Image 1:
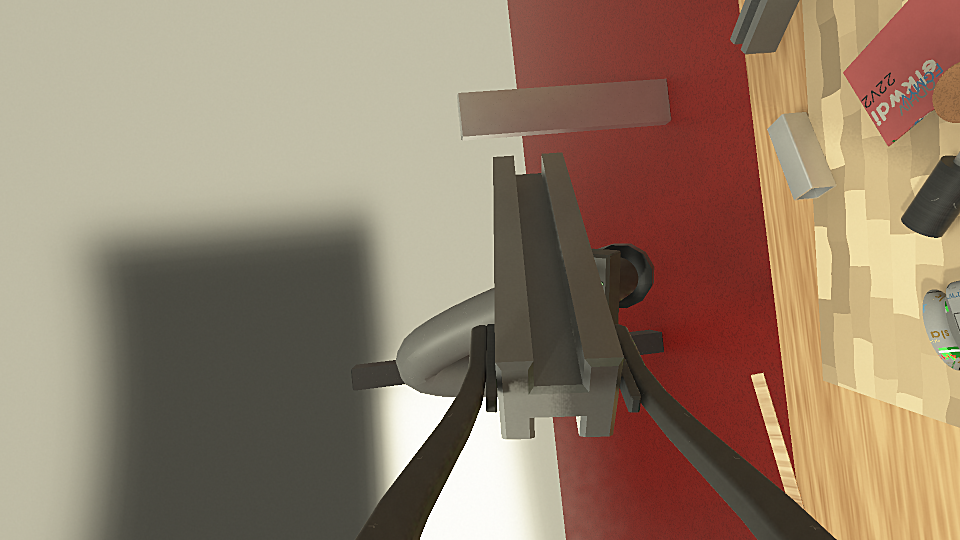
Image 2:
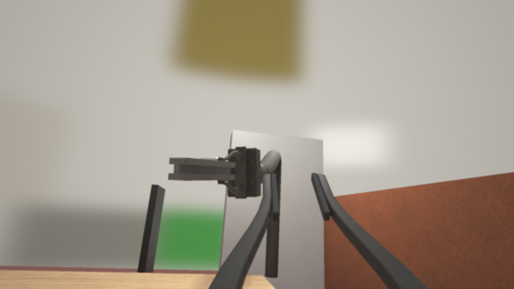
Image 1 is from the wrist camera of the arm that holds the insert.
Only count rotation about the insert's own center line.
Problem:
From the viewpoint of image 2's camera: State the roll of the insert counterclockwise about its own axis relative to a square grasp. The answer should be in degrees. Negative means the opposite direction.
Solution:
-3
